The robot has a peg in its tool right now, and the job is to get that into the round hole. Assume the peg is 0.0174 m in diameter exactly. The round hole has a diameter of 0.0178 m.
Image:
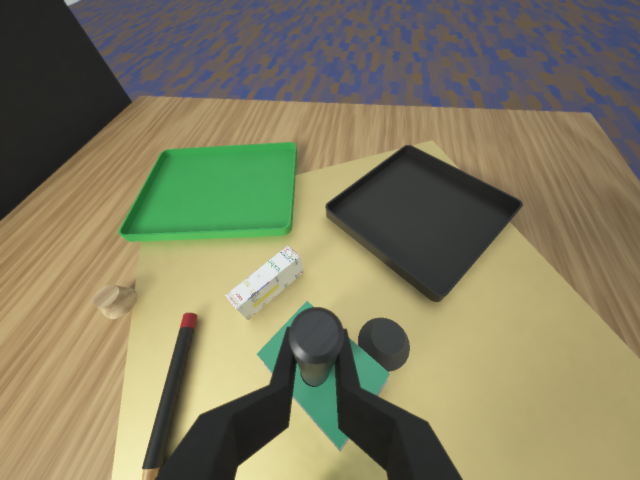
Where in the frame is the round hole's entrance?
[314, 370]
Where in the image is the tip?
[315, 369]
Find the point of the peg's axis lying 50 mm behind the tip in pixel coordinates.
[315, 356]
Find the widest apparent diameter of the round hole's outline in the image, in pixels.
32 px
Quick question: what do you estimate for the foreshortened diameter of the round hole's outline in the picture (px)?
28 px
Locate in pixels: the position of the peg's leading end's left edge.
[304, 369]
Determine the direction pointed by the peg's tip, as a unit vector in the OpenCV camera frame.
[-0.02, 0.55, 0.83]
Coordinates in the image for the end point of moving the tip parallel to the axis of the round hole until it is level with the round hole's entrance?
[315, 370]
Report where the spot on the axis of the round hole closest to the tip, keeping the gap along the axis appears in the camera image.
[314, 370]
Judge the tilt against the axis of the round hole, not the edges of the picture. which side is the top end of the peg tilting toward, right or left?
right
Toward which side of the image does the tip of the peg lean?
Left
